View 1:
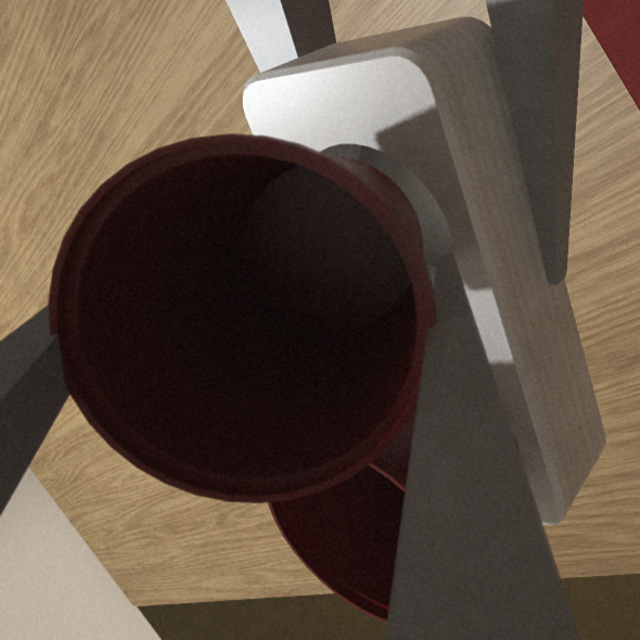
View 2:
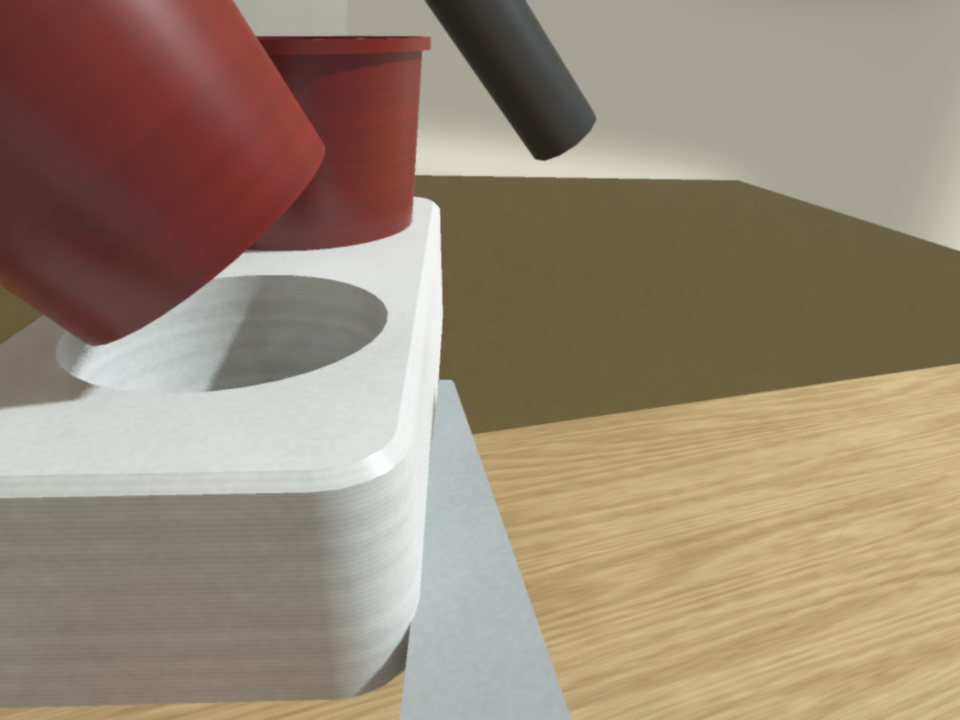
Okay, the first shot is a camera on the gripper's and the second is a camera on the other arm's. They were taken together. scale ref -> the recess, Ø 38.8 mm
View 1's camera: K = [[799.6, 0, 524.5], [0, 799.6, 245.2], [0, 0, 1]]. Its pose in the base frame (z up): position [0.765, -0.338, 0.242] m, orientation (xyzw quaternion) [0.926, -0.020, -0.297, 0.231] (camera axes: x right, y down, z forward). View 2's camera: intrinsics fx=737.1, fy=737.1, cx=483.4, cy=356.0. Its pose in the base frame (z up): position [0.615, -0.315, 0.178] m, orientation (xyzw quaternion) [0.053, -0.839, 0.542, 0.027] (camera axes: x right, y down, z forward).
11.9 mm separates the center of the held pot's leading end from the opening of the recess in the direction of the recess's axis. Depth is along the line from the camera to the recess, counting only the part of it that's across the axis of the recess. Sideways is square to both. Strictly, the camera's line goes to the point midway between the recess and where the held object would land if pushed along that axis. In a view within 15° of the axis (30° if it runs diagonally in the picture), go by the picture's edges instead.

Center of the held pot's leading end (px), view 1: [332, 246]
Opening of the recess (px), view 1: [372, 233]
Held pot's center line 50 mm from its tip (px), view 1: [251, 319]
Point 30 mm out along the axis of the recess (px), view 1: [270, 308]
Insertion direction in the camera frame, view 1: [0.45, -0.45, 0.77]
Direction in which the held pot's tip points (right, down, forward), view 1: [-0.03, -0.19, 0.98]
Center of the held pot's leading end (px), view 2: [204, 235]
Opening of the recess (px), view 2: [231, 322]
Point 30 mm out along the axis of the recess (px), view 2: [191, 63]
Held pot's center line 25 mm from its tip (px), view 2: [17, 39]
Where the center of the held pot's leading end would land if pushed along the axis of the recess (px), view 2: [220, 332]
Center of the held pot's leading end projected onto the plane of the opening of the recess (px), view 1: [369, 219]
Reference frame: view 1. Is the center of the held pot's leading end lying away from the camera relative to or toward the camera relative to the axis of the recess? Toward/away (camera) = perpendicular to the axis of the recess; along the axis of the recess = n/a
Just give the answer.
Toward
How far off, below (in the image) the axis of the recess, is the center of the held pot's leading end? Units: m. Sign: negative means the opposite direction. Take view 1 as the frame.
-0.003
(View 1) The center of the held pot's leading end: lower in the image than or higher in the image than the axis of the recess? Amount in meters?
Higher, 0.003 m
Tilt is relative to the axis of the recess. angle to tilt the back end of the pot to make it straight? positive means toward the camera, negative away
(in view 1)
-34°
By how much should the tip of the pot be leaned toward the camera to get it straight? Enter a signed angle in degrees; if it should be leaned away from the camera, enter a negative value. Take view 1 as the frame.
34°
